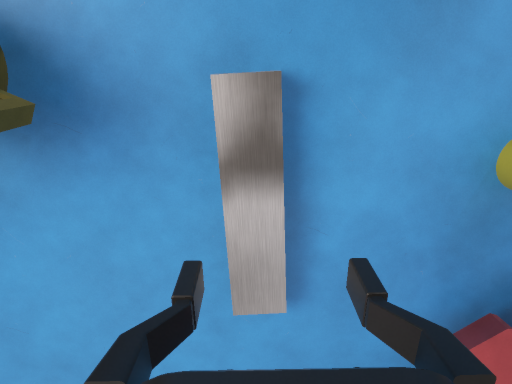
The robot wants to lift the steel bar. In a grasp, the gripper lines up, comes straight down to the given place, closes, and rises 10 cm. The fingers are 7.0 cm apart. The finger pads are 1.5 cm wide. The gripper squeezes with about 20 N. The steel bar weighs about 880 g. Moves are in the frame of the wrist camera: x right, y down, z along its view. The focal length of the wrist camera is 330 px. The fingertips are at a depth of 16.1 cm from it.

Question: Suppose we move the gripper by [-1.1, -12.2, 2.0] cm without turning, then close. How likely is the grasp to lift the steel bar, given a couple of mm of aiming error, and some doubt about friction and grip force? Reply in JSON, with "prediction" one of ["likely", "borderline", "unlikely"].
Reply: {"prediction": "unlikely"}

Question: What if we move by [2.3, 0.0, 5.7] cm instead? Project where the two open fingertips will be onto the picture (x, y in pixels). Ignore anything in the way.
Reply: [252, 253] and [358, 252]

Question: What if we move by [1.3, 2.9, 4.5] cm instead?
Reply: [236, 304] and [348, 302]

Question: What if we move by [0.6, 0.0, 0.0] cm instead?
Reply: [215, 275] and [359, 273]

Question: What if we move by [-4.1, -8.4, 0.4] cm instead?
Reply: [122, 105] and [262, 103]
